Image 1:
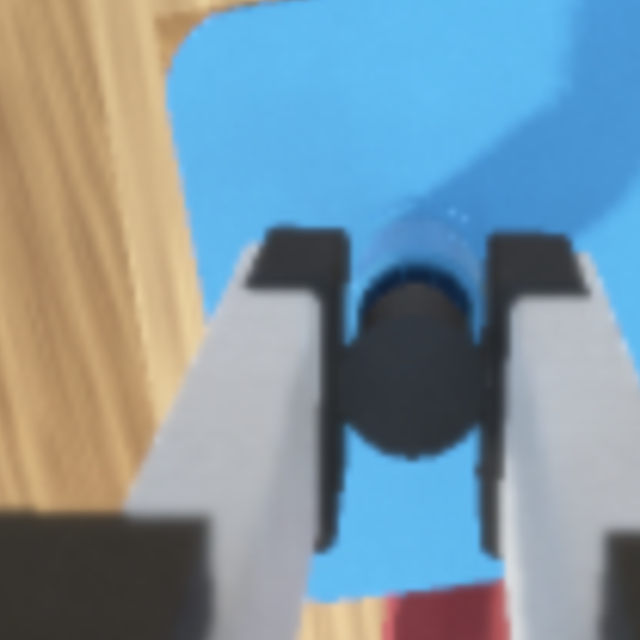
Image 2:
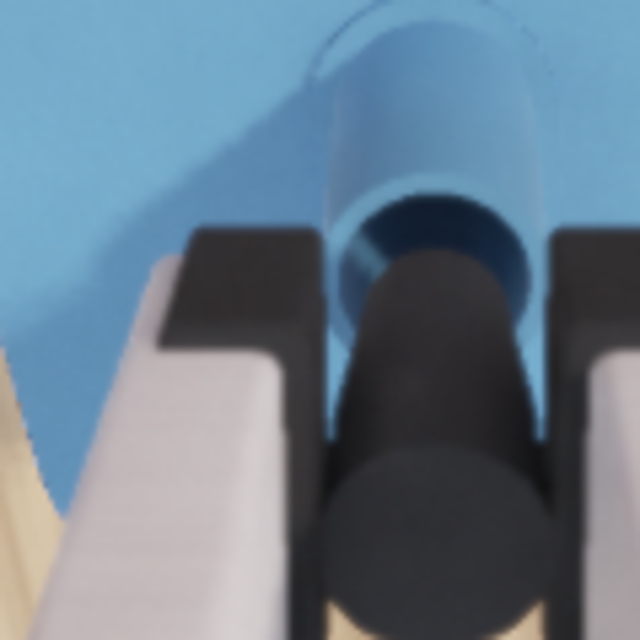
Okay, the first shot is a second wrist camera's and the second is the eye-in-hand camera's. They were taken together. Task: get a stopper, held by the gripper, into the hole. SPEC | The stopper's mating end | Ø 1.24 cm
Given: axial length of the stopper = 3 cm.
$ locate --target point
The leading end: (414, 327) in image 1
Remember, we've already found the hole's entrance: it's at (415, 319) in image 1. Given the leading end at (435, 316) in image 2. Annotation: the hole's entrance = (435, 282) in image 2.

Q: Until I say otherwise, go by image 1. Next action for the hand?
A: It's lined up and straight, so guide it straight in.

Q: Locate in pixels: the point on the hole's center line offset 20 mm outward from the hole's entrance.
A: (413, 354)

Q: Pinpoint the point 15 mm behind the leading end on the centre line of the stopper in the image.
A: (414, 355)

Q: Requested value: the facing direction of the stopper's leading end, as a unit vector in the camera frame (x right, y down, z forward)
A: [0.05, -0.22, 0.97]

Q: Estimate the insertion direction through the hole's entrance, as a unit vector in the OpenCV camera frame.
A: [0.05, -0.22, 0.97]

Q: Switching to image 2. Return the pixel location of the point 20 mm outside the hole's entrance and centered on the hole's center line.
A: (436, 422)

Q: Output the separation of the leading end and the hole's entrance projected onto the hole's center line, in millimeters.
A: 5.3 mm

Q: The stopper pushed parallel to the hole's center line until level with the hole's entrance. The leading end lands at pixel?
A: (435, 282)

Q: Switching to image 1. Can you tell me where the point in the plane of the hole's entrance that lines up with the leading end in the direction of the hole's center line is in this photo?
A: (415, 319)
